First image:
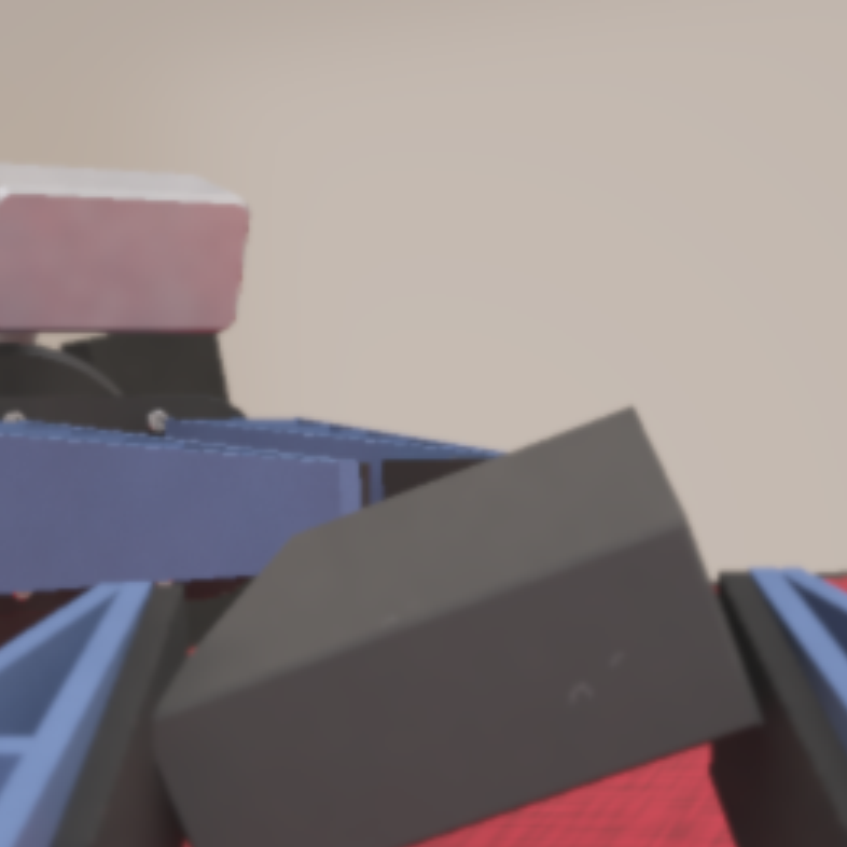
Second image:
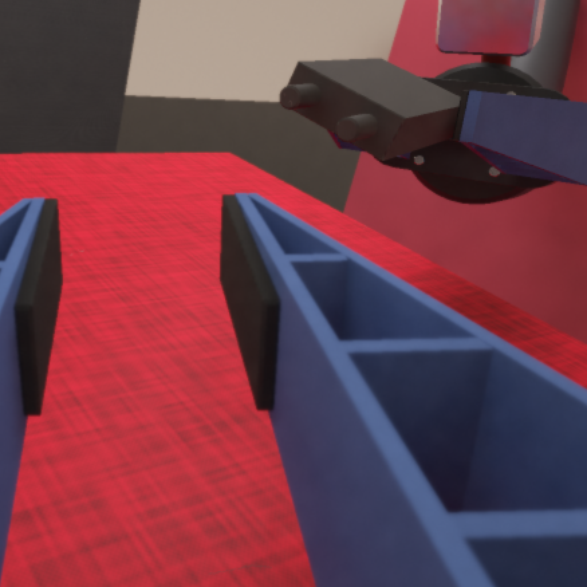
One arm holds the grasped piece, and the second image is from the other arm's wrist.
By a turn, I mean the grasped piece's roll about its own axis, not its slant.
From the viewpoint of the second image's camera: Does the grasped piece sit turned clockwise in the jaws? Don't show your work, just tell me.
yes
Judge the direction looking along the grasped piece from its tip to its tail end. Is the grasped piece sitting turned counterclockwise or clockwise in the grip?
clockwise
